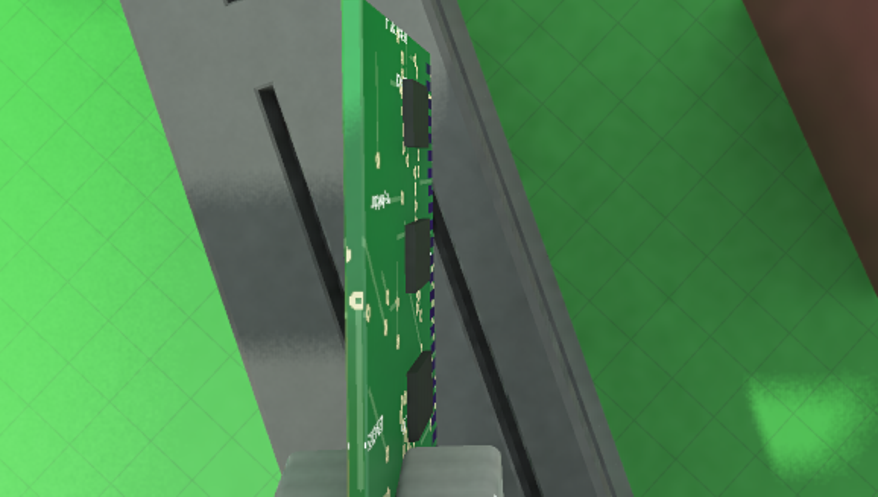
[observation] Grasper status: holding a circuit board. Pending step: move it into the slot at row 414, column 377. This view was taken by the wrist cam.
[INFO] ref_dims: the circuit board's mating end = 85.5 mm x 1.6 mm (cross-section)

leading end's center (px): x=429, y=420
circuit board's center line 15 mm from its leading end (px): x=408, y=461
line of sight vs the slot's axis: 18°
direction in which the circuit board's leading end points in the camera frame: [-0.03, 0.04, 1.00]
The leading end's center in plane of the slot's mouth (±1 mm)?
no
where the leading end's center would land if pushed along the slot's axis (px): x=437, y=406
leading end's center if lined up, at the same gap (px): x=365, y=429
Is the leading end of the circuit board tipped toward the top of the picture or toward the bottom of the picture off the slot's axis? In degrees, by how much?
0°
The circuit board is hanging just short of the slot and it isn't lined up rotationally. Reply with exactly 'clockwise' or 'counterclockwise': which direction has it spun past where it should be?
clockwise
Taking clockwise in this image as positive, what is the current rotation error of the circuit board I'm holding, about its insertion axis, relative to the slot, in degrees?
+19°
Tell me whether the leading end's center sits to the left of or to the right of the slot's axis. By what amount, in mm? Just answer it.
7.4 mm right
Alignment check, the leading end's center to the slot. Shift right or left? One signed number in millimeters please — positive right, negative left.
-7.4
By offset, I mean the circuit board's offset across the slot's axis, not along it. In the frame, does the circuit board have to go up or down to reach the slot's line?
It has to go down in the frame.
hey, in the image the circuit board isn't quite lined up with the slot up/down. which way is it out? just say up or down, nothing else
up
